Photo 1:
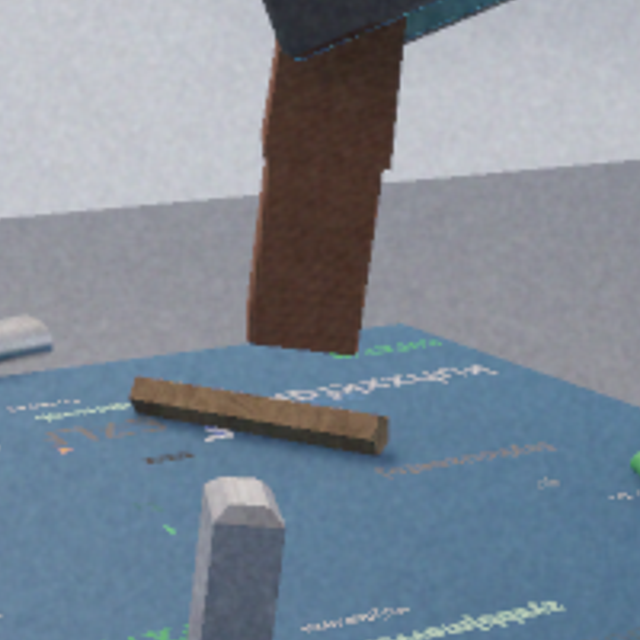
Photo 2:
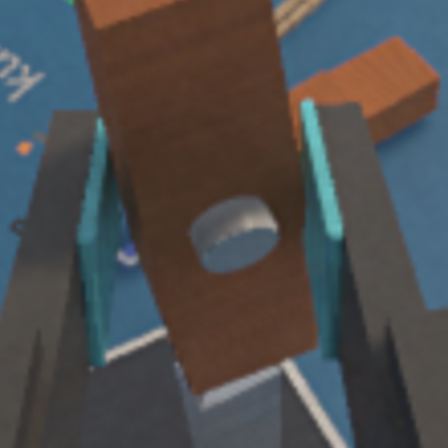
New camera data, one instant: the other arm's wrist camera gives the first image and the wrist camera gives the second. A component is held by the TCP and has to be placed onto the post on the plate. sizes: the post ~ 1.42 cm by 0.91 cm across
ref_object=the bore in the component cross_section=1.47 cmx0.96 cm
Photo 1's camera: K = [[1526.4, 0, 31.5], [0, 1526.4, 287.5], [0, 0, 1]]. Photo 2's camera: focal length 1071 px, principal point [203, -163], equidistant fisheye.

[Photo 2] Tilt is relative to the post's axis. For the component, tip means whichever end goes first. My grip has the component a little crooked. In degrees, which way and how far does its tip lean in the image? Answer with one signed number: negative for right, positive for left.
-3°
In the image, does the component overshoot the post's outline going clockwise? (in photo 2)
Yes.
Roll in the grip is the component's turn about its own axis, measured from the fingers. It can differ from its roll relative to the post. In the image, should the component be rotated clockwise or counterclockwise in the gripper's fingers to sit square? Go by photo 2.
clockwise
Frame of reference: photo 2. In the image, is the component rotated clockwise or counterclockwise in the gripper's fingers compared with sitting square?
counterclockwise
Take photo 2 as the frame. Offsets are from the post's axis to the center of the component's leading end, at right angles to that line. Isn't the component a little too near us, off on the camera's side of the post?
Yes
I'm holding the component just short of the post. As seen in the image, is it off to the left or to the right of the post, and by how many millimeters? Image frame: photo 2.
To the right, 2.1 mm
